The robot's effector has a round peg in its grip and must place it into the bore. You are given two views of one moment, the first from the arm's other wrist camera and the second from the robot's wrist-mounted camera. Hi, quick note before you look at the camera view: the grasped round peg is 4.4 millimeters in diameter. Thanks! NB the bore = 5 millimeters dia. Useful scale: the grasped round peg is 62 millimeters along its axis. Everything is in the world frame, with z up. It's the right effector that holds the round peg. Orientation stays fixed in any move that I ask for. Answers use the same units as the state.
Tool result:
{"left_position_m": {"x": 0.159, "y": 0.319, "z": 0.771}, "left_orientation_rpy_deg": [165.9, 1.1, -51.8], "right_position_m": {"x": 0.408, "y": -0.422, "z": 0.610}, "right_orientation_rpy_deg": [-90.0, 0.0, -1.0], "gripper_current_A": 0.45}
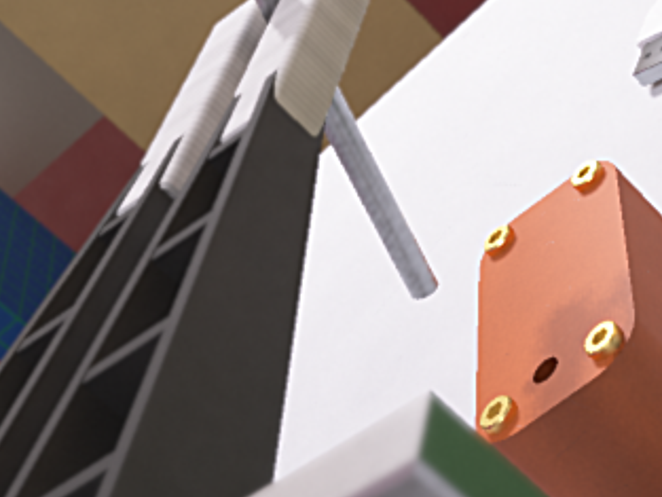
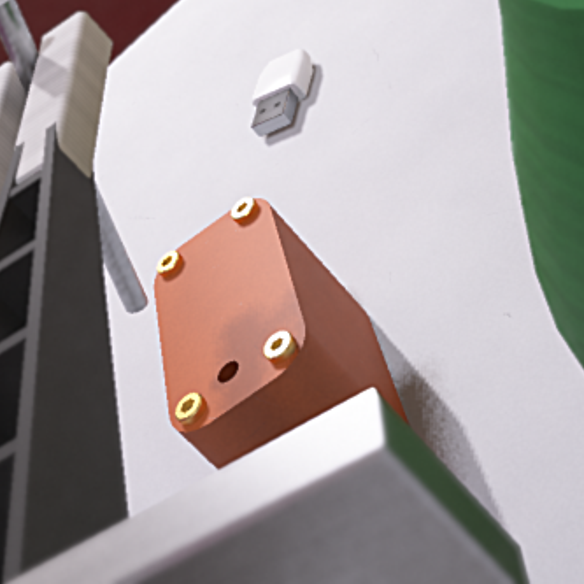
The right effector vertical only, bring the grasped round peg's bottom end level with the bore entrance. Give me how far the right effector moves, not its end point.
{"x": 0.000, "y": 0.000, "z": -0.026}
